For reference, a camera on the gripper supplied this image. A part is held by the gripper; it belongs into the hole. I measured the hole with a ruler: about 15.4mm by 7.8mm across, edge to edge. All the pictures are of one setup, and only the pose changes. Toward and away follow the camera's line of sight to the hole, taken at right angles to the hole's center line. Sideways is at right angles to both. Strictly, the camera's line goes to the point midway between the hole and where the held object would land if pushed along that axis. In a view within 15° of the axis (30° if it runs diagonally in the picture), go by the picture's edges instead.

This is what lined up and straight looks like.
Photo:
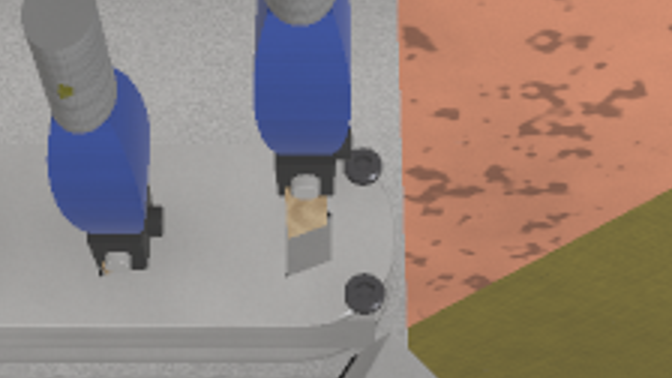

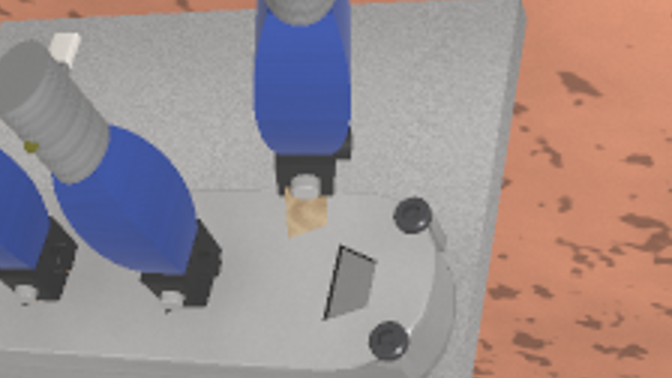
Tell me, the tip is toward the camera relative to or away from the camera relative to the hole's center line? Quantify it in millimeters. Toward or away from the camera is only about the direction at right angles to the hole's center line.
1.8 mm away

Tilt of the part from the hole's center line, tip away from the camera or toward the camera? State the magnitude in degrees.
13° away

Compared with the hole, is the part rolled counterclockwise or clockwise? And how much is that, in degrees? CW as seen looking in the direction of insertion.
11° counterclockwise

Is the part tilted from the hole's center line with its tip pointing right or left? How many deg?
14° left

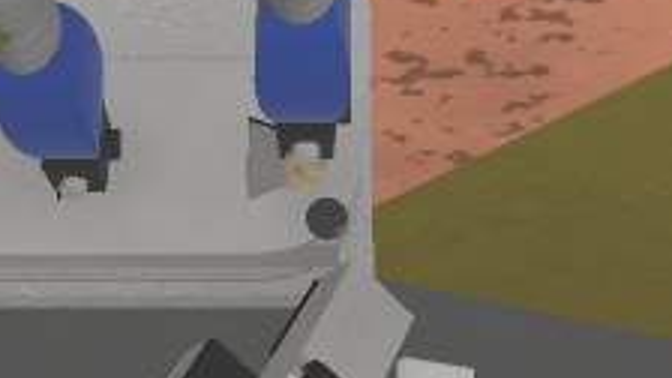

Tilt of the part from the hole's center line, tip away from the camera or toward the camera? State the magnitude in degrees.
0°

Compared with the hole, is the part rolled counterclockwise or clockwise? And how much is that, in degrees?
0°

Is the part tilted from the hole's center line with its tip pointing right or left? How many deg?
0°

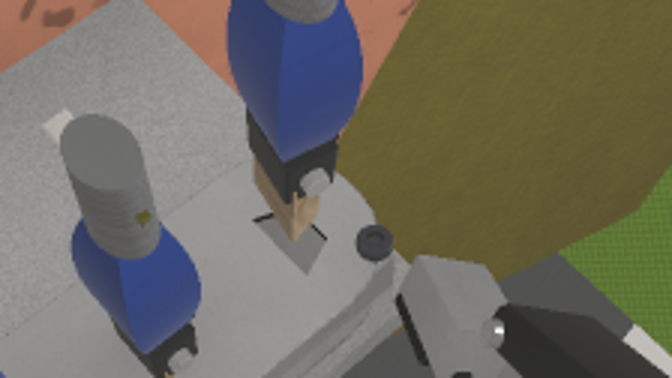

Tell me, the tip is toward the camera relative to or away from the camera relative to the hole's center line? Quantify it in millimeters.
6.4 mm toward

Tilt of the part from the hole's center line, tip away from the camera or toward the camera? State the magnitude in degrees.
0°

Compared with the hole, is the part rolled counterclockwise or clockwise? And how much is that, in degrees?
12° clockwise

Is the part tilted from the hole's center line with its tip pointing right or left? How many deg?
2° left

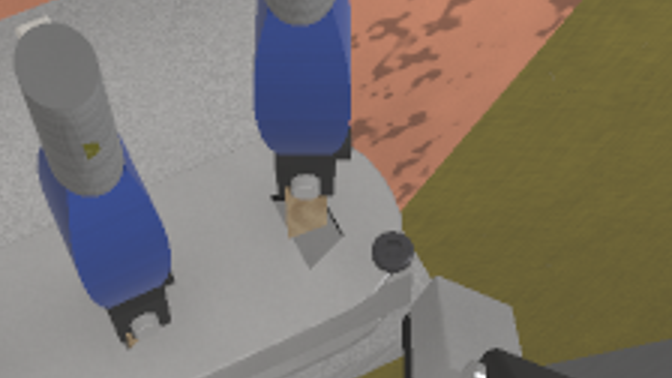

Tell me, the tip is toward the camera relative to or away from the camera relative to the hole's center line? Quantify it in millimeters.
2.3 mm away

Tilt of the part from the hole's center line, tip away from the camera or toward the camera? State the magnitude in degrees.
1° away

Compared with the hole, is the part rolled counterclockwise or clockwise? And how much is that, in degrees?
26° clockwise

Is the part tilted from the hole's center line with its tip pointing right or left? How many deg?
0°

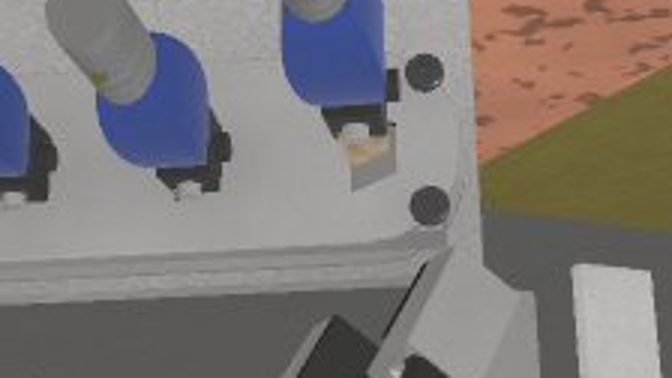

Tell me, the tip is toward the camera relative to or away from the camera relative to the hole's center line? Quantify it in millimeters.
0.4 mm away

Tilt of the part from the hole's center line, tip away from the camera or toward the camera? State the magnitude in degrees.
0°

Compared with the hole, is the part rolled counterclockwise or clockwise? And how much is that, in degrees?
0°

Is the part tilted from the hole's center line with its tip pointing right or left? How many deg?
0°

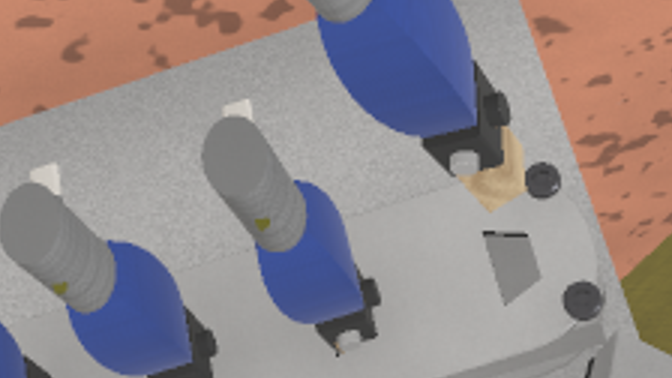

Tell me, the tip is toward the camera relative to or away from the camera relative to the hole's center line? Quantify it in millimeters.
1.8 mm away

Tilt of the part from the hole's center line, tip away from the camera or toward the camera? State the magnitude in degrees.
4° toward

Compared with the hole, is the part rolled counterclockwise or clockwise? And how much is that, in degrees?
12° clockwise

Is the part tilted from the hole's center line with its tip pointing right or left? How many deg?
11° right

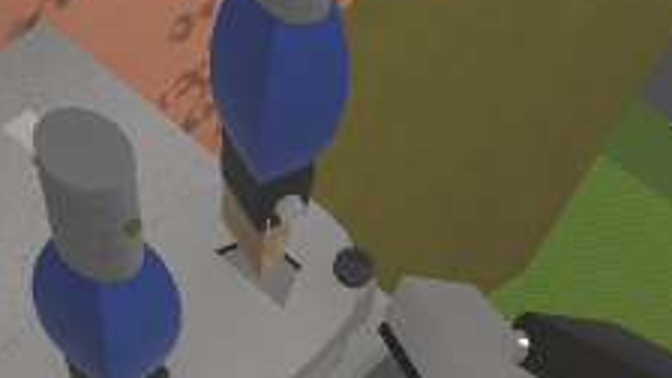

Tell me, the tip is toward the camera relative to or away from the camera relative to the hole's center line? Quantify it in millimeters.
1.3 mm away

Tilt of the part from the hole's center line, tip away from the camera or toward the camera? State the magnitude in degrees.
2° toward

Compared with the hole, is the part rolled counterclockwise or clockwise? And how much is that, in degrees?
18° clockwise

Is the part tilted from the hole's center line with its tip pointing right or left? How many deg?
3° left
